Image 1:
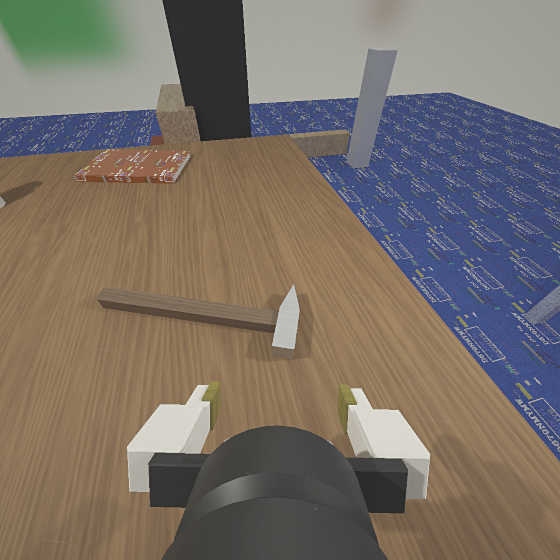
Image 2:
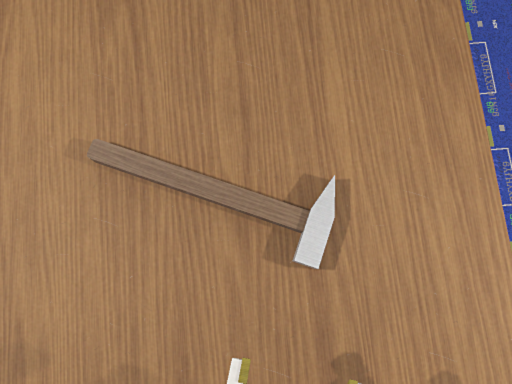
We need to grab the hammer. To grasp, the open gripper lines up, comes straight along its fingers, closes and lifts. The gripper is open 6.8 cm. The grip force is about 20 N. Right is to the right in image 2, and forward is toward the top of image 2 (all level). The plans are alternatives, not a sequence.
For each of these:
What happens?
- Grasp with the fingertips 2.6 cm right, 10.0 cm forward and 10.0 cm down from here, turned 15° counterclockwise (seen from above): It's held firmly, and lifts cleanly.
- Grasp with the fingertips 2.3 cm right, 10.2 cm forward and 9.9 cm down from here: It's held firmly, and lifts cleanly.
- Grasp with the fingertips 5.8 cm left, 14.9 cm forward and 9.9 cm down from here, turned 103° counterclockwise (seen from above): It swings in the fingers, since they grip too far from its center of mass.
